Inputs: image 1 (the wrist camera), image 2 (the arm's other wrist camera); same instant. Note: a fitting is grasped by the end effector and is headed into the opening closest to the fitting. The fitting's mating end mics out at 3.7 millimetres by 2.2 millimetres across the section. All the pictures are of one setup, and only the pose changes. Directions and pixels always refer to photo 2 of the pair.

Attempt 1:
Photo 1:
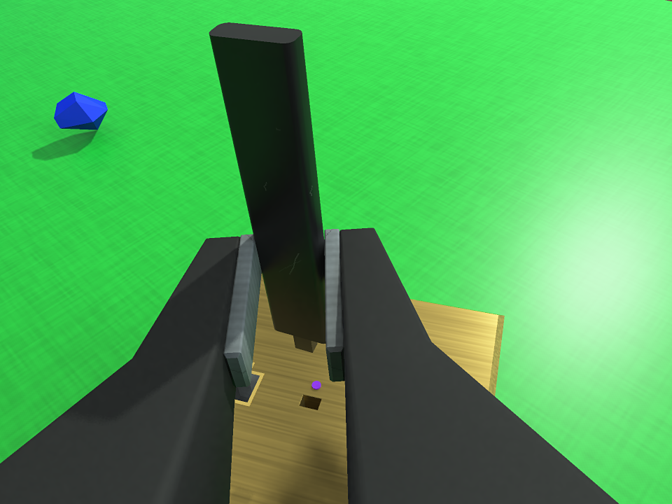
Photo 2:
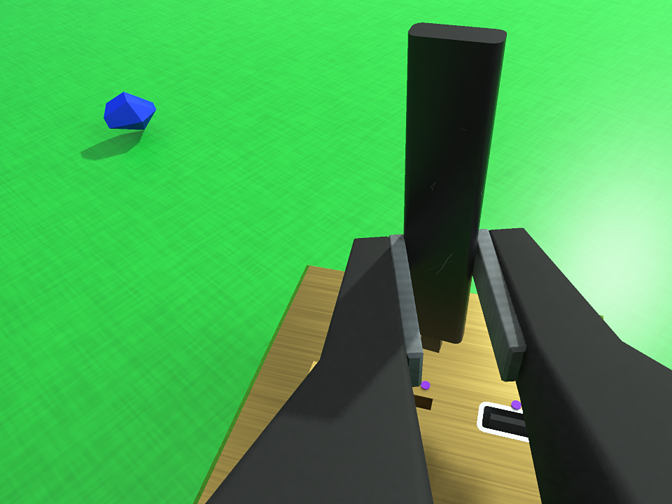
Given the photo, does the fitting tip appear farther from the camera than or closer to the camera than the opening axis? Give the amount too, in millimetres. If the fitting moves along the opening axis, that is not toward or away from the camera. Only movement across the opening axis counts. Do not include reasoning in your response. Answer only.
farther, 0.6 mm
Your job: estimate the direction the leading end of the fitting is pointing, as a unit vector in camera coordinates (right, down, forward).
[0.06, 0.73, 0.69]

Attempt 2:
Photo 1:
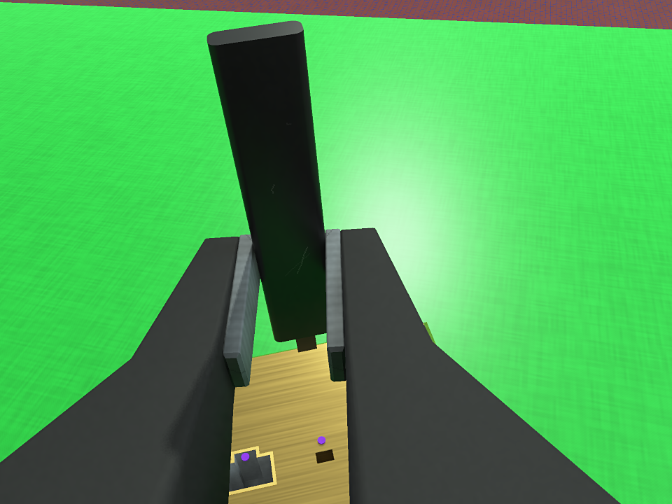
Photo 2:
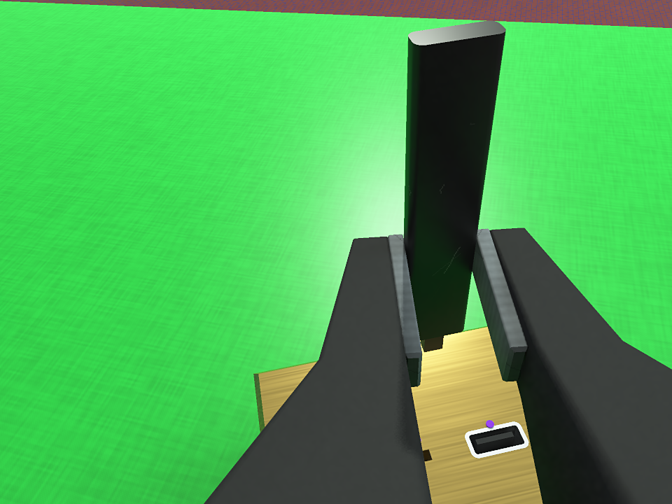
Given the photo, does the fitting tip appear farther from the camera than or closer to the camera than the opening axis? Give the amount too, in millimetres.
closer, 0.1 mm
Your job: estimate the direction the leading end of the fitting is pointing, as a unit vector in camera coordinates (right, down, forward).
[0.07, 0.72, 0.69]

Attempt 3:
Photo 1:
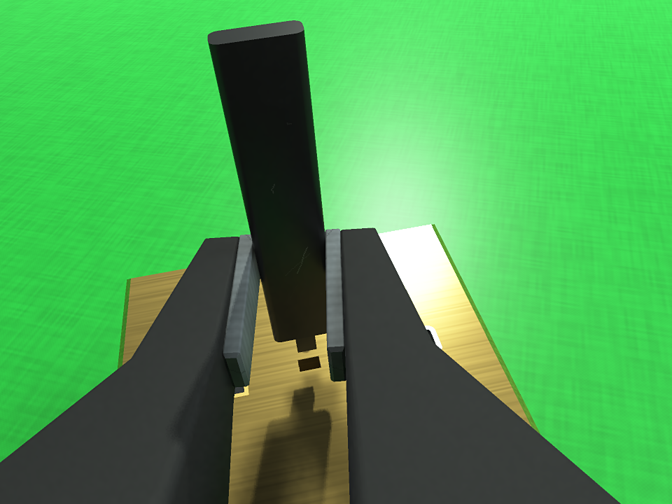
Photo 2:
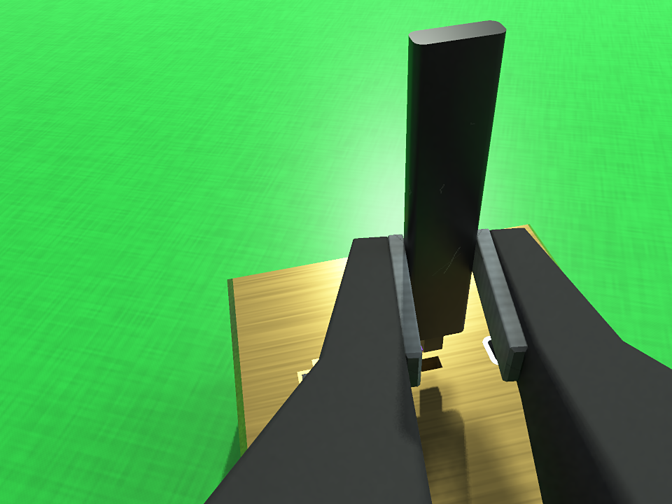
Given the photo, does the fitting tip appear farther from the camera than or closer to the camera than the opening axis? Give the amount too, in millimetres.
farther, 0.1 mm
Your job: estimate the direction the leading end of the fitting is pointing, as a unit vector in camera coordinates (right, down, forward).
[0.06, 0.73, 0.68]

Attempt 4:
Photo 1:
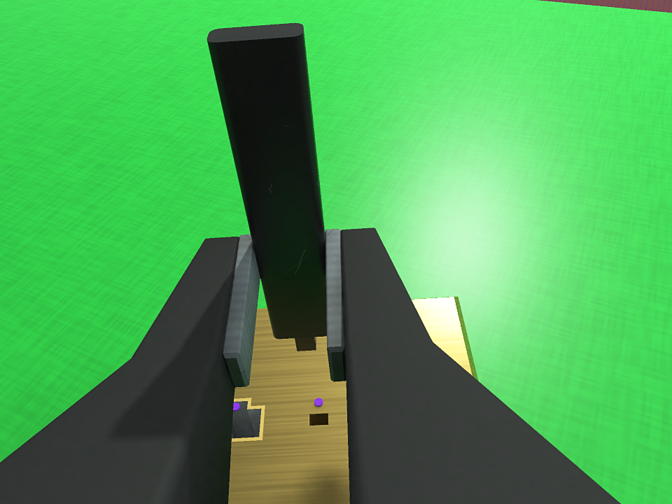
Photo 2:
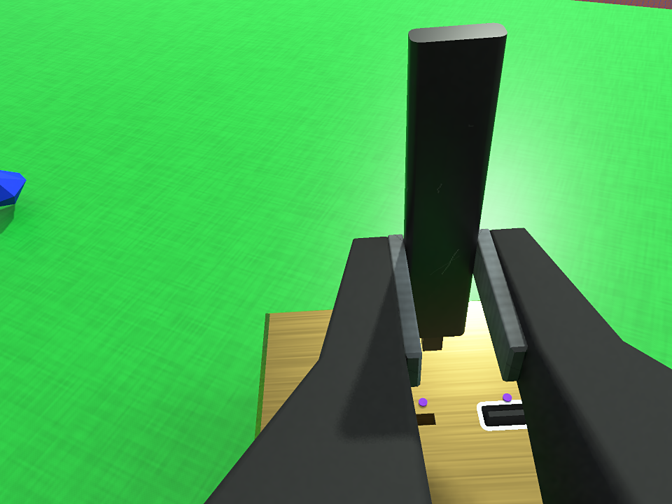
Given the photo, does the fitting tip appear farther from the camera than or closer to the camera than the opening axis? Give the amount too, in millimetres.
0.0 mm
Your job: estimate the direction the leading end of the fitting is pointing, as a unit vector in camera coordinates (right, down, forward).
[0.06, 0.73, 0.69]

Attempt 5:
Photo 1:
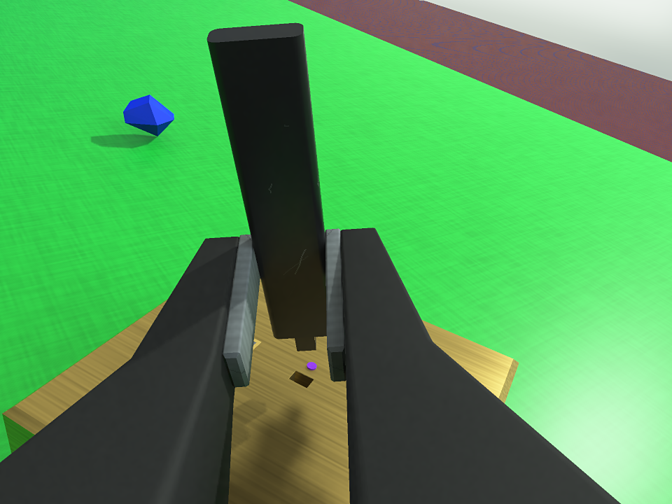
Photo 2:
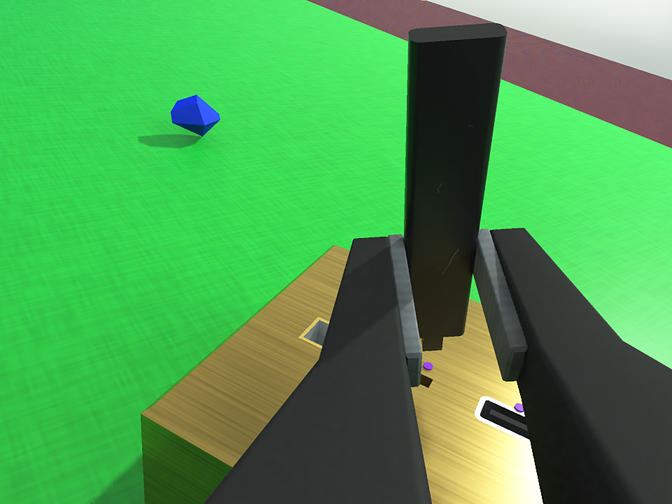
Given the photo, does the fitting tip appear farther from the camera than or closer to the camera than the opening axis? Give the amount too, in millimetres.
0.0 mm
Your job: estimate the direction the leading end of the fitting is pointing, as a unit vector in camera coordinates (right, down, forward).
[0.06, 0.73, 0.69]
